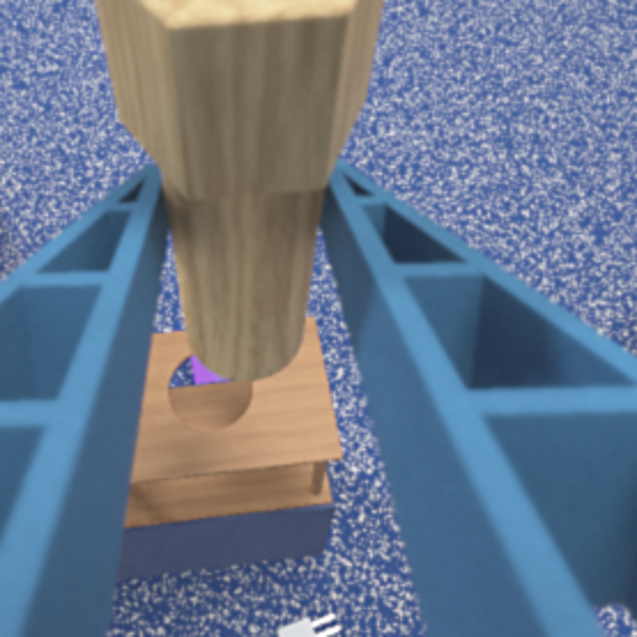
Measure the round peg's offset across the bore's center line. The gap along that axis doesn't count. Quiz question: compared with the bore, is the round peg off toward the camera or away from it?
Toward it

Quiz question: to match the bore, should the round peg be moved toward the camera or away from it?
Away from it

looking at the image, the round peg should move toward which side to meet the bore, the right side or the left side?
the left side

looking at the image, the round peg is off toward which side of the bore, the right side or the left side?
the right side
